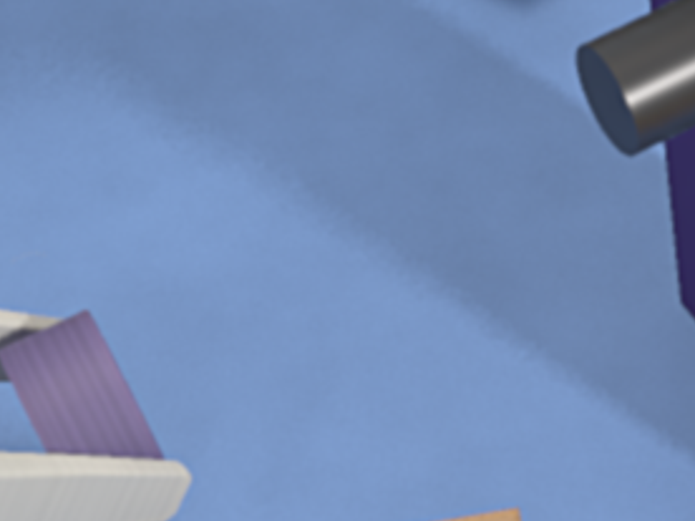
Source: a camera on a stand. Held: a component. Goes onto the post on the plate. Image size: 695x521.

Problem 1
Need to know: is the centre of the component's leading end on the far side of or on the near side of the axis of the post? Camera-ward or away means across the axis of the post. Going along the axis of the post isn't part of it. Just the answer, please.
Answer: far side

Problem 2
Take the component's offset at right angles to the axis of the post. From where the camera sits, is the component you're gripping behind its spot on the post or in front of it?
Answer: Behind

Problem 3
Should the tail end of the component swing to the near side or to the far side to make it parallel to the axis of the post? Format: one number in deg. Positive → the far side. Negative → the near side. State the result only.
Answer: -5

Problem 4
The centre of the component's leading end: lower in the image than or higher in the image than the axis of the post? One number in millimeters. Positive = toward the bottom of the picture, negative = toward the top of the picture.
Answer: 8.0

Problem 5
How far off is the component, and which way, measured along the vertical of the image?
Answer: 8.0 mm toward the bottom

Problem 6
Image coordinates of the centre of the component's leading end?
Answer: (133, 399)

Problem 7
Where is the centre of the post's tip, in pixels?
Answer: (606, 101)

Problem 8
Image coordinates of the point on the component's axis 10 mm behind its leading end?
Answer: (64, 432)

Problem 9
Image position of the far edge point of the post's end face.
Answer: (590, 109)

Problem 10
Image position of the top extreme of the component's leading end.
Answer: (87, 308)

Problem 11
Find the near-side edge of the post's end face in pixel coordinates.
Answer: (623, 92)

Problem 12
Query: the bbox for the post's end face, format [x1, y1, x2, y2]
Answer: [575, 44, 638, 156]

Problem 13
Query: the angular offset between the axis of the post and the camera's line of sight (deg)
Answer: 72°

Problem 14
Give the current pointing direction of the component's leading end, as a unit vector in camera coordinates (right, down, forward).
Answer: [0.88, -0.44, 0.18]

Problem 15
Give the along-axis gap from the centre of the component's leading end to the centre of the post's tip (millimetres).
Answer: 74.2 mm

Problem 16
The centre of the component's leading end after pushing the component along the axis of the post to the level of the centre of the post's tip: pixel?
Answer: (615, 161)

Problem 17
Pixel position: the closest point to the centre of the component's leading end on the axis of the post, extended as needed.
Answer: (111, 341)
